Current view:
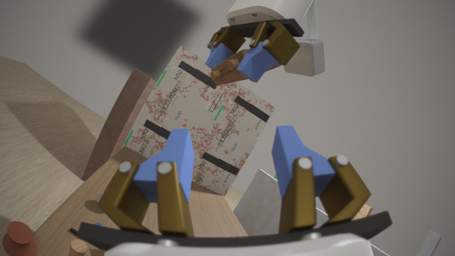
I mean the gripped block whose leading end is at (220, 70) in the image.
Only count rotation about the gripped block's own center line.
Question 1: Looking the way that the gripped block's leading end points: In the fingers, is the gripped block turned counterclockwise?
No
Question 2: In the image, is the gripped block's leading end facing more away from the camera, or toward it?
Toward
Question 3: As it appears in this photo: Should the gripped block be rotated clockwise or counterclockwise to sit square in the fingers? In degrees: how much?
23° clockwise
